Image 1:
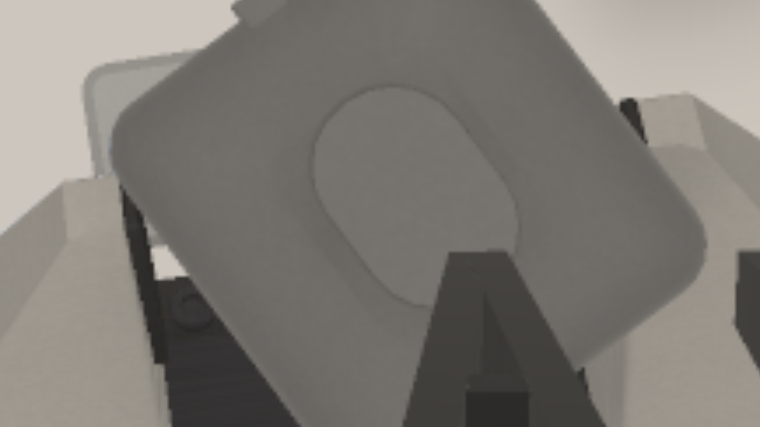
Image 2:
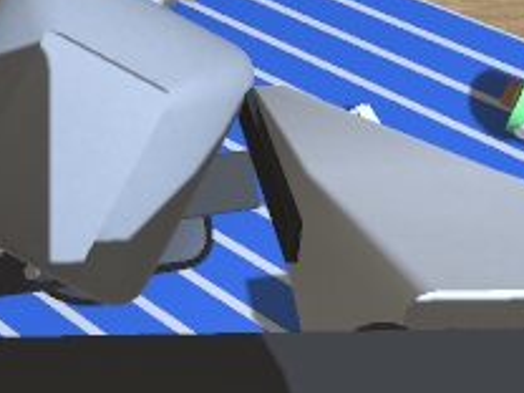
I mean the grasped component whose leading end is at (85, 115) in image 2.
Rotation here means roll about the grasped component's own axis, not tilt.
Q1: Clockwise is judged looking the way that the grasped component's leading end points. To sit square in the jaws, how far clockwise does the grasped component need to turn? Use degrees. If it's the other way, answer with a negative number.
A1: -28.8
